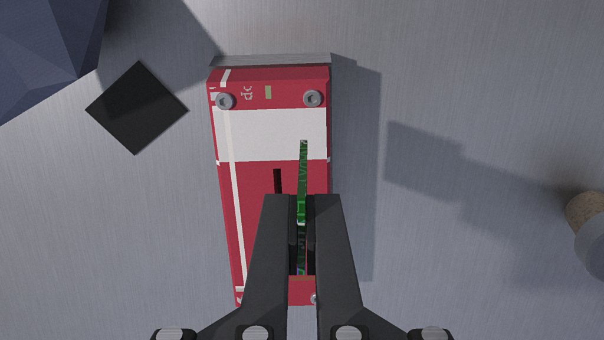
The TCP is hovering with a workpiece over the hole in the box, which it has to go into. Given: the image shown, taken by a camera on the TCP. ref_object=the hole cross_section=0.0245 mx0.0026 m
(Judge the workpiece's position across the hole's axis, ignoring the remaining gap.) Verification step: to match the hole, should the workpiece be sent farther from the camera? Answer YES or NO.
YES
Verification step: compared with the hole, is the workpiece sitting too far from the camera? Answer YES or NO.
NO
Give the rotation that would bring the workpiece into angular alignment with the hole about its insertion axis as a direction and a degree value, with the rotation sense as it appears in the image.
anticlockwise 2 deg
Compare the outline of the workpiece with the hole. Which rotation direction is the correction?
Counterclockwise
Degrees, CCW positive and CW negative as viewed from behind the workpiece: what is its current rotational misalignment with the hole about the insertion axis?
-2°
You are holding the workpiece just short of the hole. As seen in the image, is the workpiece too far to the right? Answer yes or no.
Yes
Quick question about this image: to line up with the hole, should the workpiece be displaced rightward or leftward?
It should be displaced leftward.
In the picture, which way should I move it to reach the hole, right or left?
left
